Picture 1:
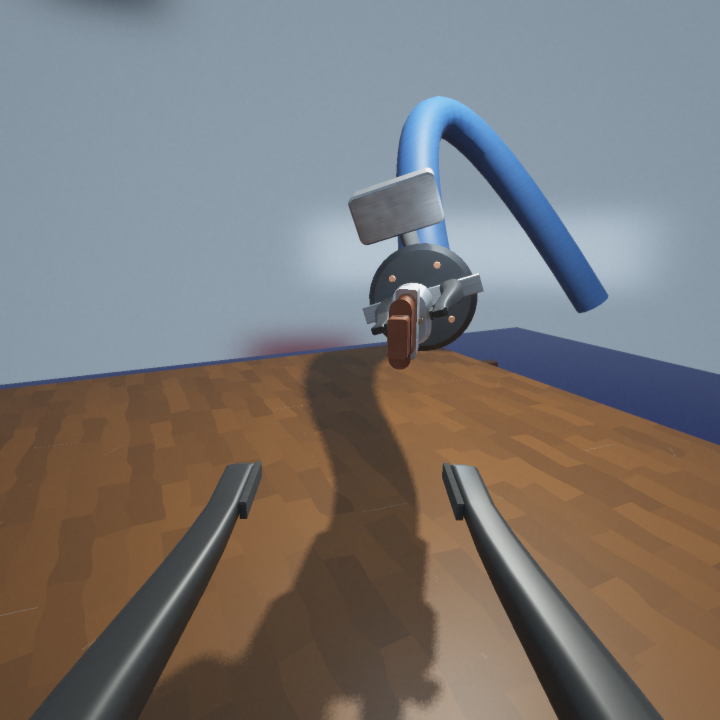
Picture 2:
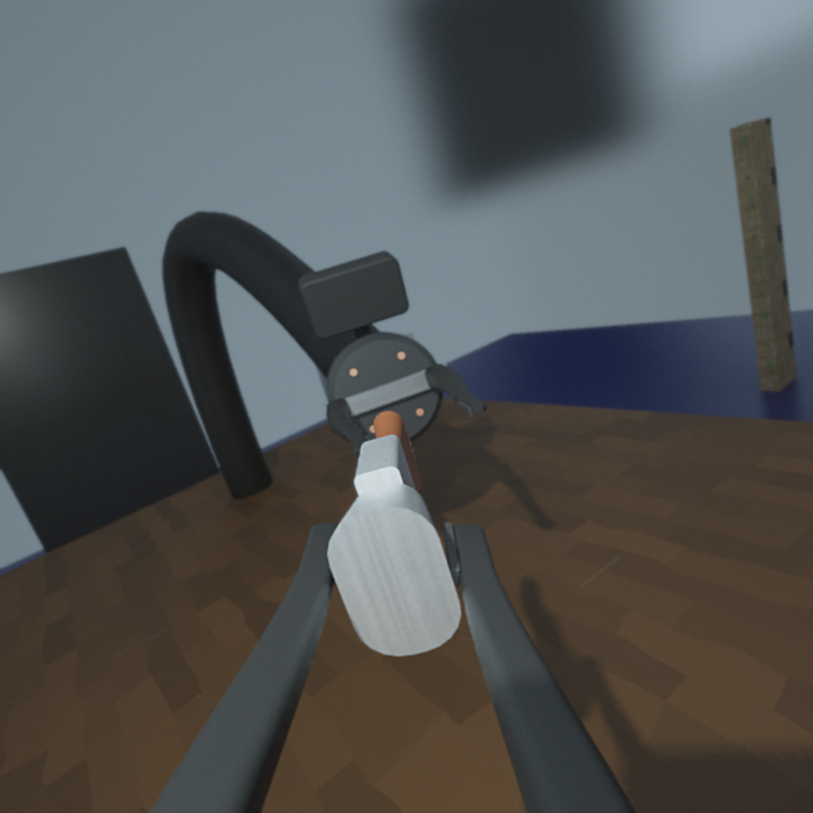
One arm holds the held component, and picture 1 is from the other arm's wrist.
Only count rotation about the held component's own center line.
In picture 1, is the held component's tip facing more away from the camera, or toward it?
toward
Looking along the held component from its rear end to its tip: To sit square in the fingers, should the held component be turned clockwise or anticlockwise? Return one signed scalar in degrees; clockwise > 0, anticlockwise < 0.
17.4
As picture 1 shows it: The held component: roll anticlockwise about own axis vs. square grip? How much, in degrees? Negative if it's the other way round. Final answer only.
-17.4
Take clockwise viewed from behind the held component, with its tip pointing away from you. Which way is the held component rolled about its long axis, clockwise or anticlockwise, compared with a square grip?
anticlockwise
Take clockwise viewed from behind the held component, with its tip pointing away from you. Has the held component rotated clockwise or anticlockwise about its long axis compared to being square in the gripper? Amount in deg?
anticlockwise, 17.4°
